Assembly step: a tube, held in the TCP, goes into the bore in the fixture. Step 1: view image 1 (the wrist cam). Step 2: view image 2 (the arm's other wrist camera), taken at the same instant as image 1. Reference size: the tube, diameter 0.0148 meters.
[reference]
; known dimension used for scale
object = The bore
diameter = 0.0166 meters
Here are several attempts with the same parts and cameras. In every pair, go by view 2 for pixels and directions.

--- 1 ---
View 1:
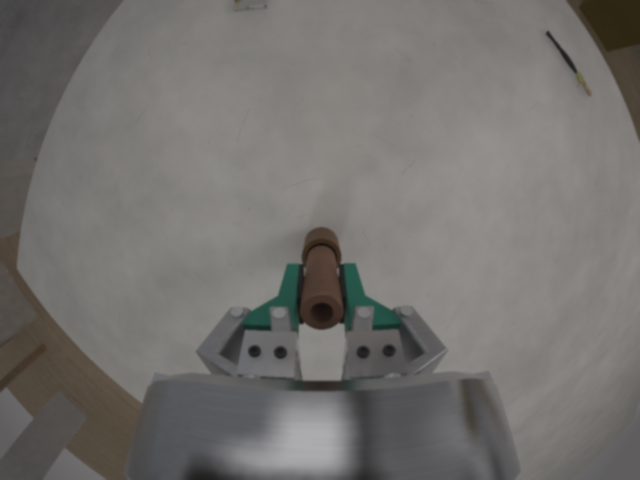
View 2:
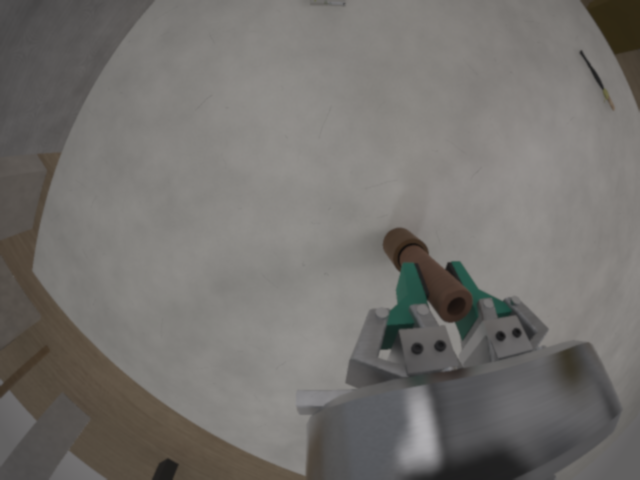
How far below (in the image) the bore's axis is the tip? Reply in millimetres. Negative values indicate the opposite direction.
-0.1
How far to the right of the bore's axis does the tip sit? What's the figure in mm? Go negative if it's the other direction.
-0.1

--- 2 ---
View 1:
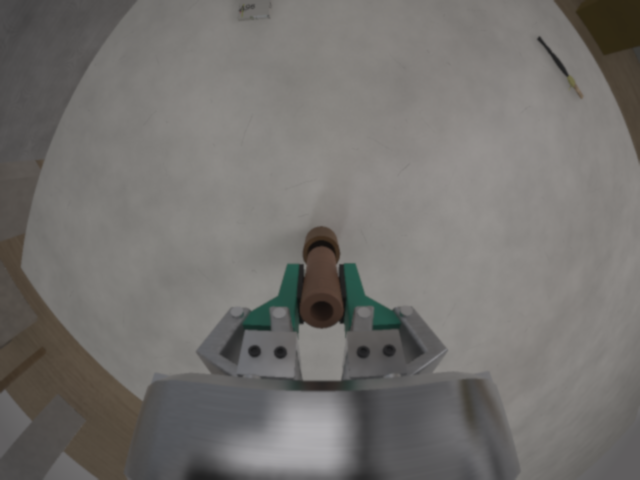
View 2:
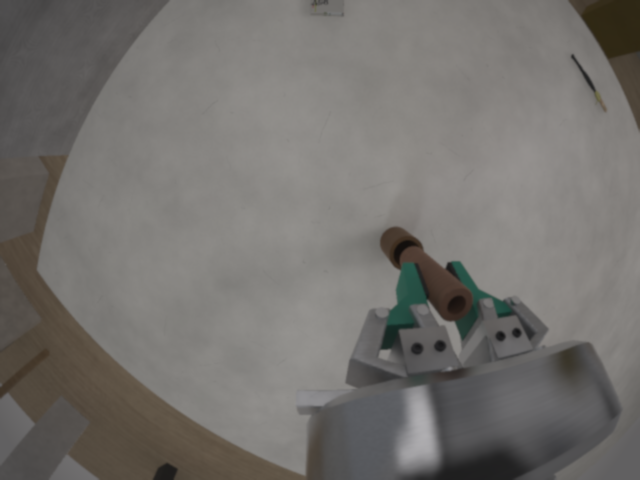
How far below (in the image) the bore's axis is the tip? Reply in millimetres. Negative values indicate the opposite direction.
0.0
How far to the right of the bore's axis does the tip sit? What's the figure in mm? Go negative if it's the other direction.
0.0

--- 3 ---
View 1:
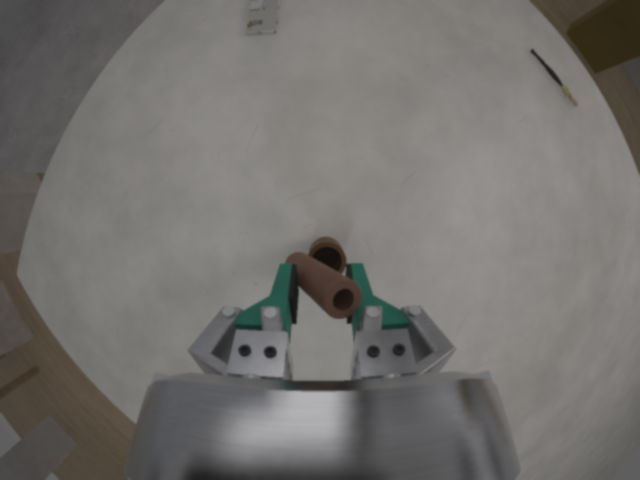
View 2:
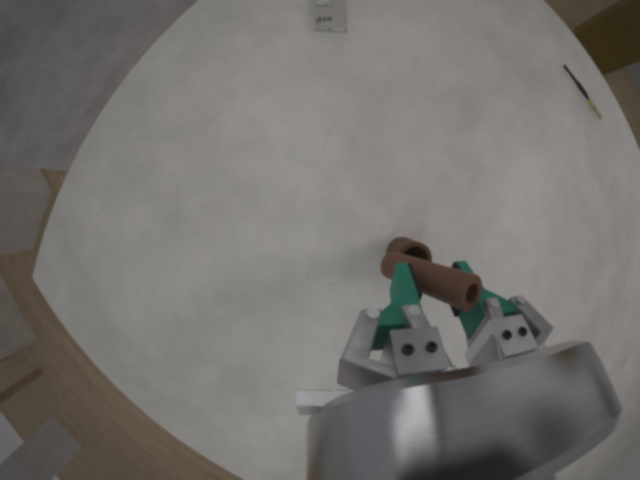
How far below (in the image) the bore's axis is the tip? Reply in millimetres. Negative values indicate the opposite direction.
+1.1
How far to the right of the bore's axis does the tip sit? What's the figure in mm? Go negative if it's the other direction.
-15.2

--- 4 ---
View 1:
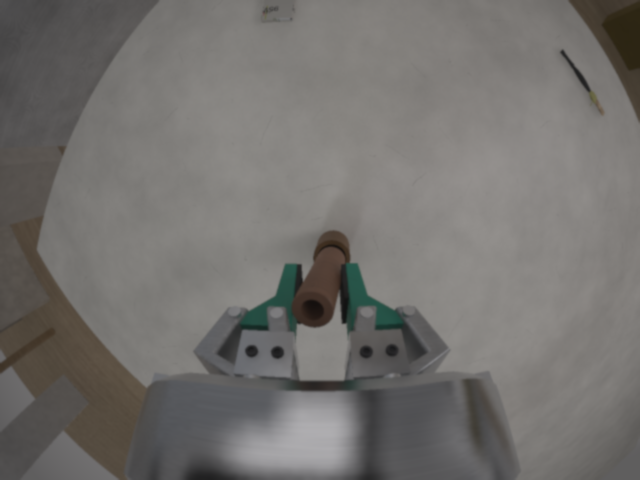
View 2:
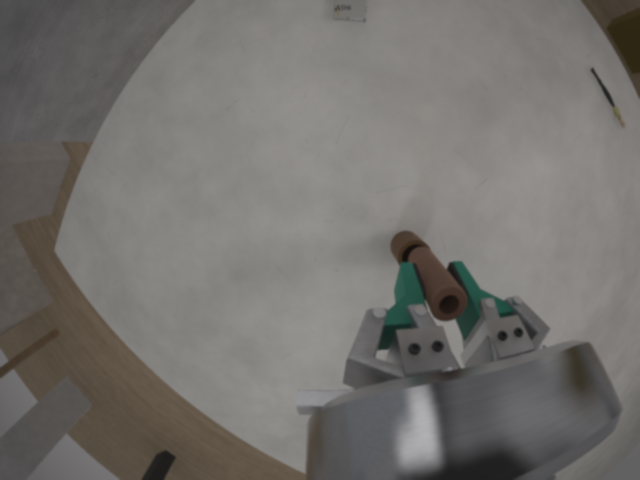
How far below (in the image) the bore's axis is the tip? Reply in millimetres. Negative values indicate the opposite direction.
-2.6
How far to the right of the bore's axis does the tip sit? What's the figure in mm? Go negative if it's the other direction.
+0.1

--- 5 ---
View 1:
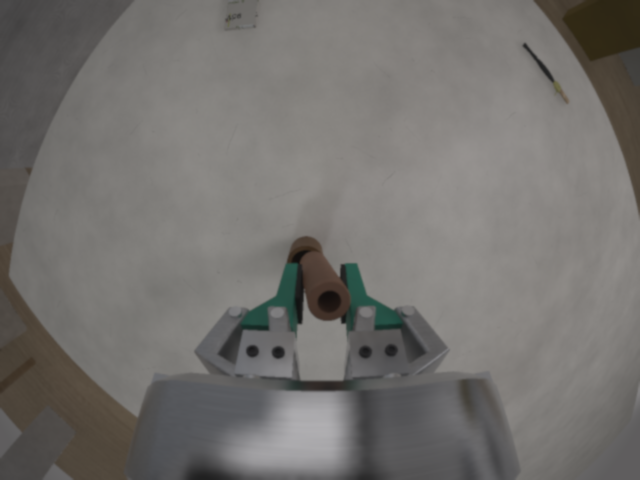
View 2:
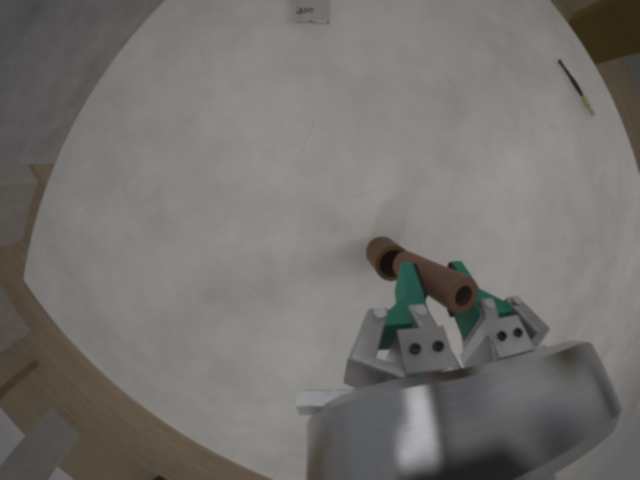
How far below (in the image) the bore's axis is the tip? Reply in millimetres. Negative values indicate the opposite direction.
-2.1
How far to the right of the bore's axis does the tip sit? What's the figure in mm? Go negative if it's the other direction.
+4.4

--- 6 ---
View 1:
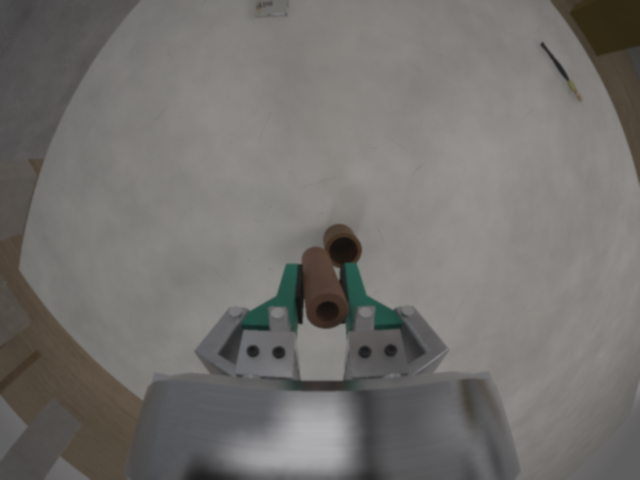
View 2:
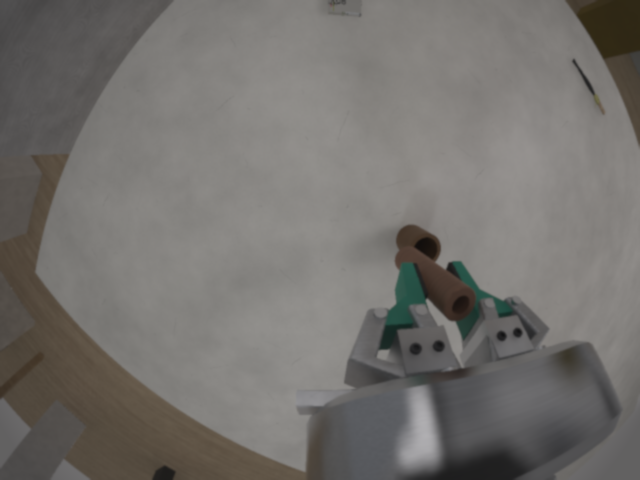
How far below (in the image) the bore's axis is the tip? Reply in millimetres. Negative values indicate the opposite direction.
+0.9
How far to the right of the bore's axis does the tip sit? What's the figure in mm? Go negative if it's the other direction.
-16.3
